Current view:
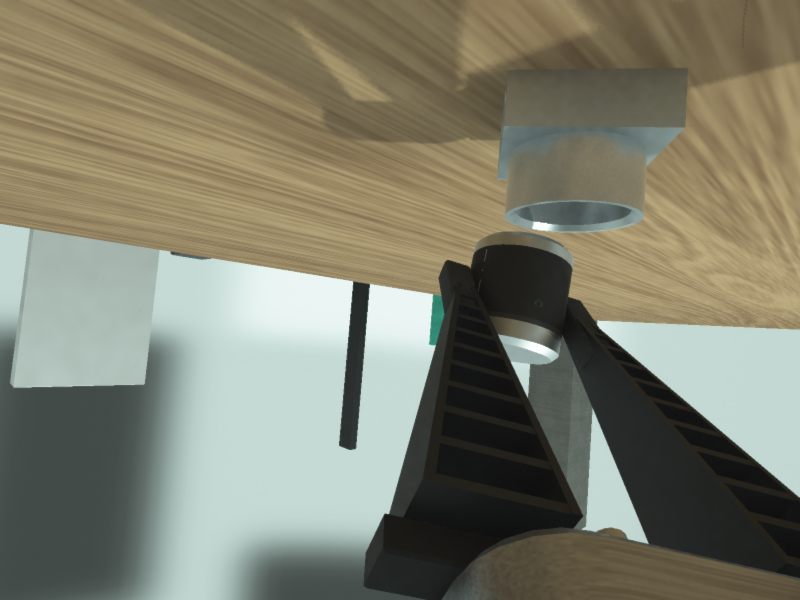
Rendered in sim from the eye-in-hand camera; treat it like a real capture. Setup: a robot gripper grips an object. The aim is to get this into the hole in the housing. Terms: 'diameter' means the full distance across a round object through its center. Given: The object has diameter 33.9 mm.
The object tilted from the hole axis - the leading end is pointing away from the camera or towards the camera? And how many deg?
away, 13 degrees
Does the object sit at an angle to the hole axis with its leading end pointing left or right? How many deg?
right, 6 degrees
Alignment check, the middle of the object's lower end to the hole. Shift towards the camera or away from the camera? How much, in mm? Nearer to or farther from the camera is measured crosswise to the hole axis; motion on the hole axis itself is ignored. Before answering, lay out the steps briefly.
Leading end at (524, 250), hole at (570, 218)
Gap along the axis ≈ 10.0 mm
Pushed straight in, it lands at (525, 221)
Its miss has a component of 4.0 px away from the camera
Scale that way ≈ 0.7 px/mm
Offset = 4.0 / 0.7 = 5.7 mm
Final answer: towards, 5.7 mm
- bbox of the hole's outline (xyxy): [515, 203, 630, 230]
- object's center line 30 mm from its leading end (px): (508, 331)
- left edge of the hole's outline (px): (515, 217)
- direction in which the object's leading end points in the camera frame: [0.24, -0.94, 0.24]
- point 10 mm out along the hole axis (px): (569, 248)
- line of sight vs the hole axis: 76 degrees
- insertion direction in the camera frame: [0.08, -0.99, 0.06]
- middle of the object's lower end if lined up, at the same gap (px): (569, 248)
